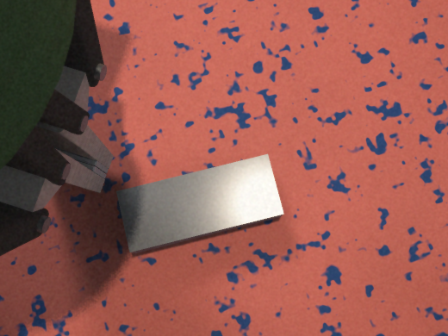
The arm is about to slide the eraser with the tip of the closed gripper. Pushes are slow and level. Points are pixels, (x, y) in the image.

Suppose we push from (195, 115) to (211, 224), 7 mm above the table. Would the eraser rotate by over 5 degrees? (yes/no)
yes
